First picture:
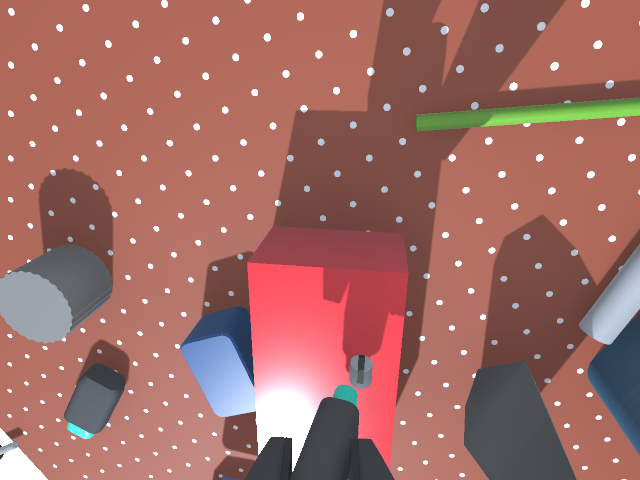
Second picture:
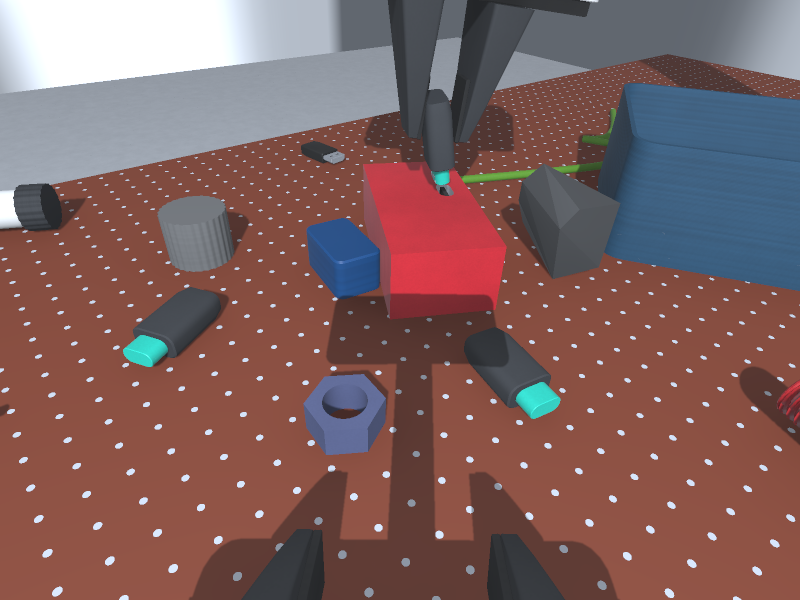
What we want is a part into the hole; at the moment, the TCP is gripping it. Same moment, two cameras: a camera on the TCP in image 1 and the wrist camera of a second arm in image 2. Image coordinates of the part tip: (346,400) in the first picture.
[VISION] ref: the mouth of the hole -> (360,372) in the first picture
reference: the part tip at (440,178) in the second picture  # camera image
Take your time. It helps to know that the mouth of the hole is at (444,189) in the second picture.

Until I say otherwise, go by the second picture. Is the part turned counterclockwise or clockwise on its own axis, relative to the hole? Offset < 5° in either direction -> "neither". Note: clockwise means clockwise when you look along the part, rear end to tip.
neither
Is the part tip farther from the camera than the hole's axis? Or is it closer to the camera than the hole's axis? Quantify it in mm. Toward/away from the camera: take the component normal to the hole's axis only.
closer, 6.0 mm
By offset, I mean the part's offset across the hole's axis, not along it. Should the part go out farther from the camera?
Yes
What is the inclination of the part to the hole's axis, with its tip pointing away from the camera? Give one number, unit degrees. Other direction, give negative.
+6
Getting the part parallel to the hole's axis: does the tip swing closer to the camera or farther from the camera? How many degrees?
closer, 6°
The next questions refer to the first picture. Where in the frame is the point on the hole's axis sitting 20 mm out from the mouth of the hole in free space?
(358,413)
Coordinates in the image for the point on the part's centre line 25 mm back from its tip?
(325,463)
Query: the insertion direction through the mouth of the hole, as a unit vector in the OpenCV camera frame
[0.13, -0.36, 0.92]
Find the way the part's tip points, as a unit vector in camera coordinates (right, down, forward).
[0.30, -0.41, 0.86]
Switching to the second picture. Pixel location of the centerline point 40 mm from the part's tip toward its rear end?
(434,102)
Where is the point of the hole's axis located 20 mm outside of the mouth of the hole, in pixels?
(447,154)
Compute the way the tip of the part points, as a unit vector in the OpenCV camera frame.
[0.12, 0.74, 0.66]
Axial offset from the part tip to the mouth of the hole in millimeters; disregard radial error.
9.1 mm
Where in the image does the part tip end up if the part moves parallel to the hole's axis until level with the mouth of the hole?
(439,194)
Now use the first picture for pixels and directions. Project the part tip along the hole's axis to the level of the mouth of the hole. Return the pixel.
(348,382)
